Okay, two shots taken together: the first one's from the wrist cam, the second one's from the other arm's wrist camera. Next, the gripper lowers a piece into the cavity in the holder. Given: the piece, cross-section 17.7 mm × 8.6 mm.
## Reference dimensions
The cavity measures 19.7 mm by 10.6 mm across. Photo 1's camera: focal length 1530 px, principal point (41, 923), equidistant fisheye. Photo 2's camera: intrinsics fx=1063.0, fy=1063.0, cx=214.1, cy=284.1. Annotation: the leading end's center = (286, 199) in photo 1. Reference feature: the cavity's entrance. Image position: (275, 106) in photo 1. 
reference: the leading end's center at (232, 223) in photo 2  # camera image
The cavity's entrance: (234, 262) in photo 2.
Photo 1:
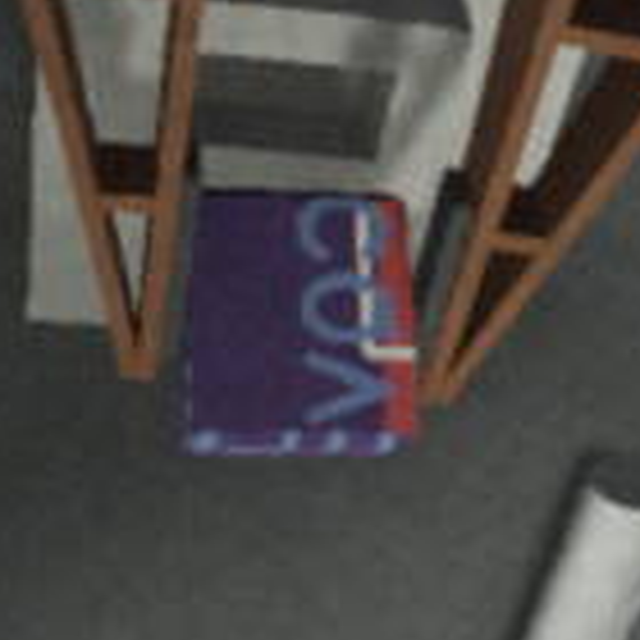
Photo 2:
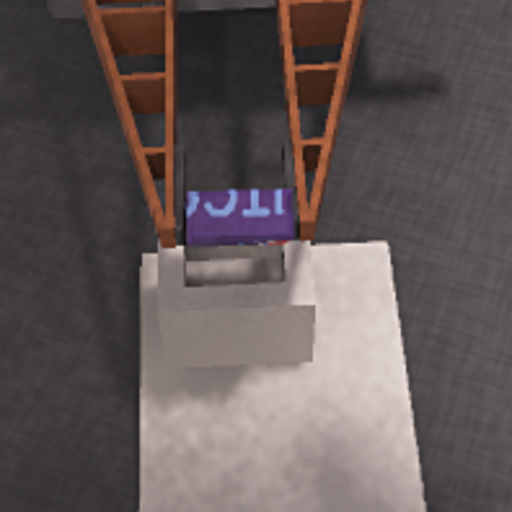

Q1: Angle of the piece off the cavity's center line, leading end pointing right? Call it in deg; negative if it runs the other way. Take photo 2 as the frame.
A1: -4
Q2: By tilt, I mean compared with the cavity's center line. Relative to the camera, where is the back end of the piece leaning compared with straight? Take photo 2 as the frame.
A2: Toward the camera
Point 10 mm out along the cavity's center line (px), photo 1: (283, 179)
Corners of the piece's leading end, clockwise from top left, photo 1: (195, 187), (391, 193), (371, 213), (185, 208)
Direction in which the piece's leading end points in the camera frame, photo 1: [-0.03, -0.98, -0.20]
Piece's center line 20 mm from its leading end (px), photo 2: (240, 215)
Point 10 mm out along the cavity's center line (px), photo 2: (232, 232)
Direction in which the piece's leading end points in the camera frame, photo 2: [-0.05, 0.00, 1.00]
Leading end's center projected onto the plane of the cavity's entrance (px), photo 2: (234, 261)
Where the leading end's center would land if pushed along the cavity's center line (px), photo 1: (276, 104)
